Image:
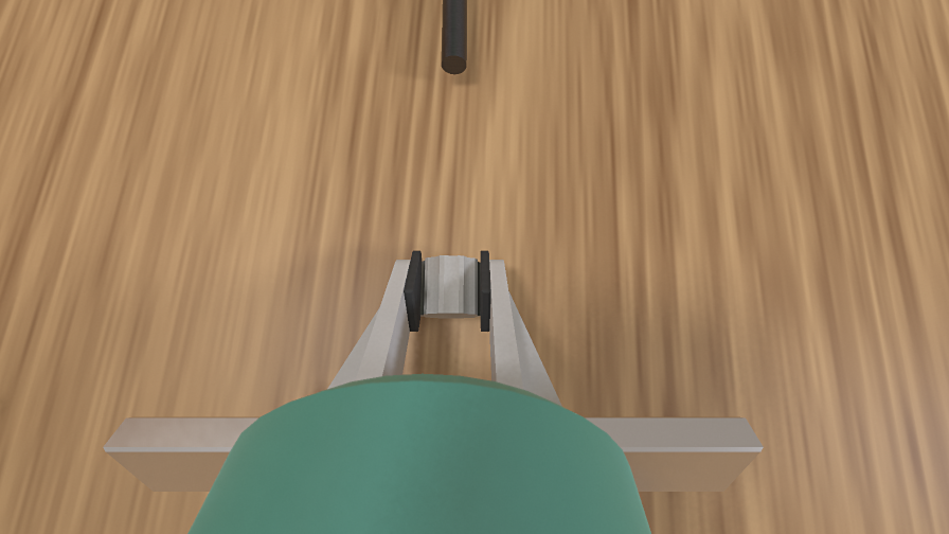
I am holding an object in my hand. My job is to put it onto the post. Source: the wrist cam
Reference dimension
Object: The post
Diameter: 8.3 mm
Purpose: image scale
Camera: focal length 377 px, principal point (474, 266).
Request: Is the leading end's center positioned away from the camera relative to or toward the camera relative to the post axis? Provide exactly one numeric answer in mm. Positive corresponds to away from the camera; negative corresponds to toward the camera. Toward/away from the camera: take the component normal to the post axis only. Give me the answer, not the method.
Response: 0.0

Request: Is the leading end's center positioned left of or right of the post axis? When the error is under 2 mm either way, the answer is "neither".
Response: neither

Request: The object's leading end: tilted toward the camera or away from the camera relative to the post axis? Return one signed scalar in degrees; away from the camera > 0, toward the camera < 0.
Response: 0
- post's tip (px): (453, 65)
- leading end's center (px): (451, 262)
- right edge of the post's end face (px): (466, 65)
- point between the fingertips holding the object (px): (451, 270)
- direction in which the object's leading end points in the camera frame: [0.00, -0.98, 0.22]
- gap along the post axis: 65.1 mm
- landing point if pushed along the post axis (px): (453, 65)
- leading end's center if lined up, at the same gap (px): (451, 262)
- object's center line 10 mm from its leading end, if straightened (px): (450, 297)
